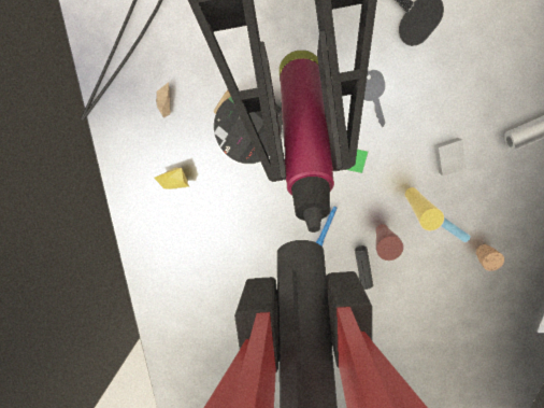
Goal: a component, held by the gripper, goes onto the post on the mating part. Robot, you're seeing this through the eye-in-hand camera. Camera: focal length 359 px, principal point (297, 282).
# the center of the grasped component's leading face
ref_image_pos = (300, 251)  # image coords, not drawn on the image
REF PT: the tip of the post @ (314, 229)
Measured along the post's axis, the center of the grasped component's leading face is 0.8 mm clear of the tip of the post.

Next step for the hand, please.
Tilt the component's rear end 5° to the far side, pivoting on its leading end. Shift the component 4.7 mm right and 12.7 mm to the near side. Then guide it straight on.
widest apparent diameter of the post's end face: 12 px
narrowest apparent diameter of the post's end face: 6 px
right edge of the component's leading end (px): (324, 250)
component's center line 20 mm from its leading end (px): (303, 310)
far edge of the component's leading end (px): (301, 263)
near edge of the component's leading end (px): (298, 239)
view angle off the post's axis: 62°
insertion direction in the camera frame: [-0.06, -0.94, 0.34]
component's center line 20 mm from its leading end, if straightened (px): (304, 312)
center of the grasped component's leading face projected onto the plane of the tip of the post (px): (300, 249)
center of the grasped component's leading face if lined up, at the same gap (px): (314, 232)
